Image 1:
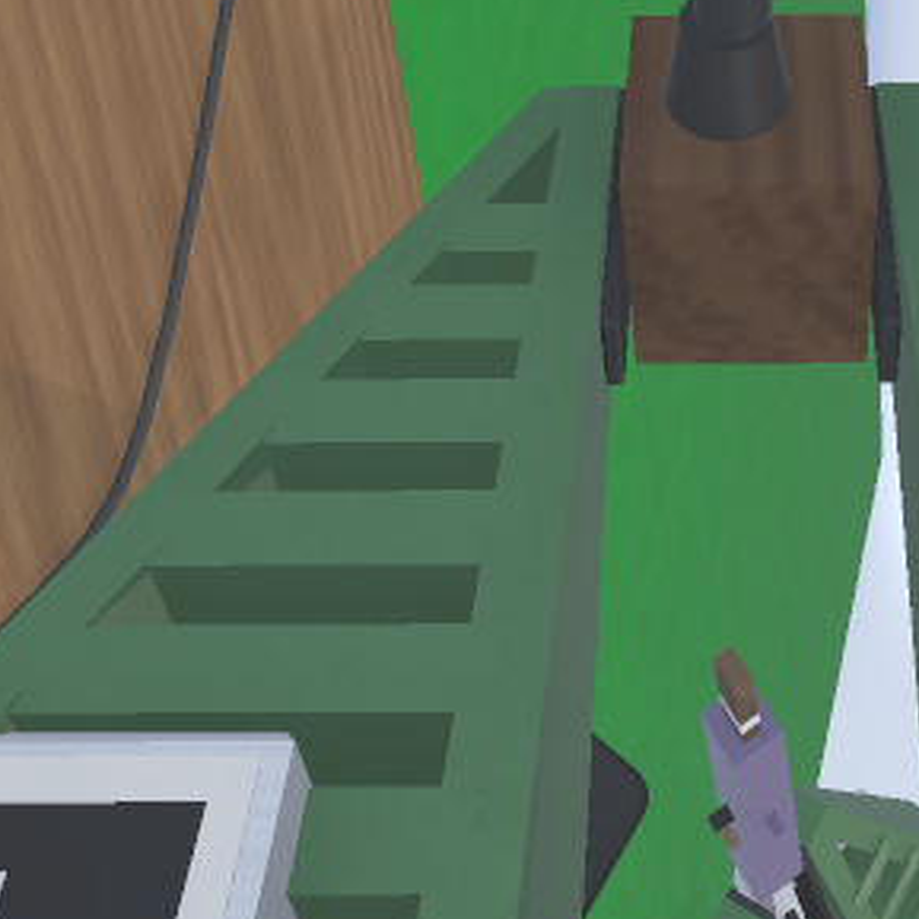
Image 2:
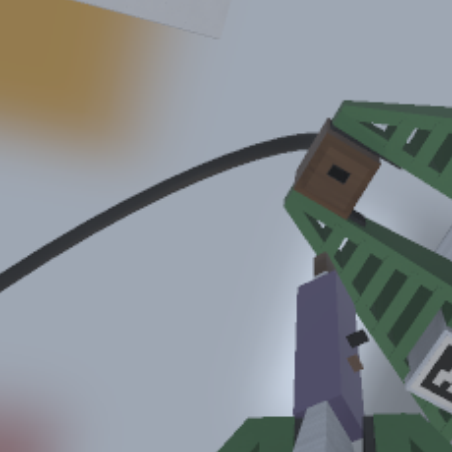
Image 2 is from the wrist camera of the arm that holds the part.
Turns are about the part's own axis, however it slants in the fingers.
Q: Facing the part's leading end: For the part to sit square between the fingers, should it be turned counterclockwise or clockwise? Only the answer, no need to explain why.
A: Counterclockwise
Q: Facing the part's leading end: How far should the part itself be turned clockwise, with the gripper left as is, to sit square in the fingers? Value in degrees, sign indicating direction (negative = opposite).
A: -24.8
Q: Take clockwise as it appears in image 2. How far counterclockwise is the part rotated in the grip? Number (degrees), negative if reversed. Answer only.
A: 24.8
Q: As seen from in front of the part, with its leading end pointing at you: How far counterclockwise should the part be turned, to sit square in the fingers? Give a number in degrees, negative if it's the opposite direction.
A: 24.8
